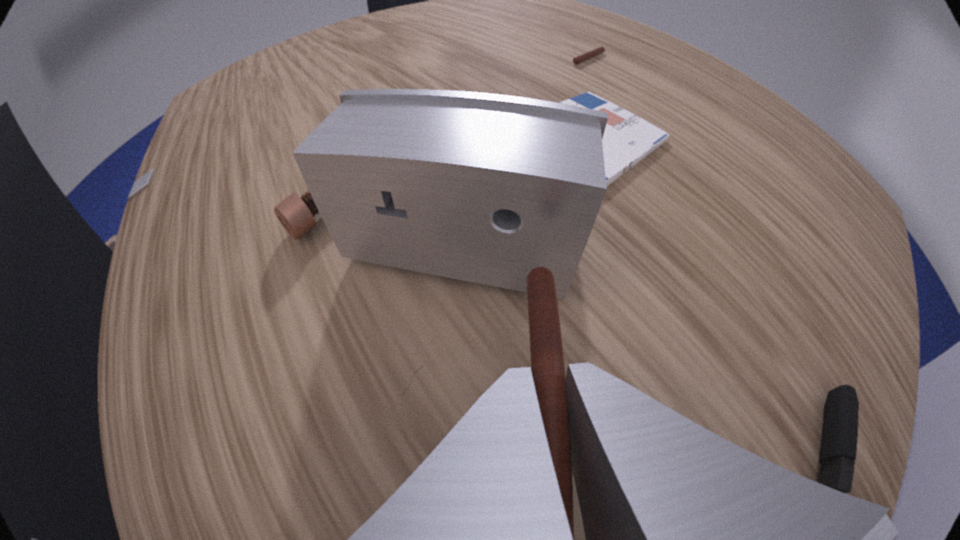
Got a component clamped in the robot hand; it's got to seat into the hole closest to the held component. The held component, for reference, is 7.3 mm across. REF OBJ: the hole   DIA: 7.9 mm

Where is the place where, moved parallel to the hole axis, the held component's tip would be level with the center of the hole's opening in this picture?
(543, 239)
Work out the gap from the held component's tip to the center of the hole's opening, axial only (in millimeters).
10
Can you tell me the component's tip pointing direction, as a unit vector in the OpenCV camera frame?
[0.03, -0.78, 0.62]
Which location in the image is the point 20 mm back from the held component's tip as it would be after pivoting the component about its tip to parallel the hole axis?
(528, 340)
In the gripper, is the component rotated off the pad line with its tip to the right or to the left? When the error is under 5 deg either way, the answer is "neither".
neither
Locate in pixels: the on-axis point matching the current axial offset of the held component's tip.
(499, 251)
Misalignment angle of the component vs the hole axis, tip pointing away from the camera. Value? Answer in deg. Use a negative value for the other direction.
4
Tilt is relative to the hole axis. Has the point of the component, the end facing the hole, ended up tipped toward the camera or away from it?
Away from it
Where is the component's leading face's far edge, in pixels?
(538, 273)
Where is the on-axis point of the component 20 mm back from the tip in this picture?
(545, 339)
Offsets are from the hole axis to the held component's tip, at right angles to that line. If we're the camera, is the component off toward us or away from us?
away from us
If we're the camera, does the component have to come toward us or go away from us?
toward us
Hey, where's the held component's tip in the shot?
(539, 269)
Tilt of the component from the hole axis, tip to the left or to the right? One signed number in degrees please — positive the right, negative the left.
-11
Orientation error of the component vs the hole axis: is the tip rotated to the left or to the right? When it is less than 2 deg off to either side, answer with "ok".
left
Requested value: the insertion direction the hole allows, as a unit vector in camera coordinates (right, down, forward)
[0.22, -0.80, 0.56]
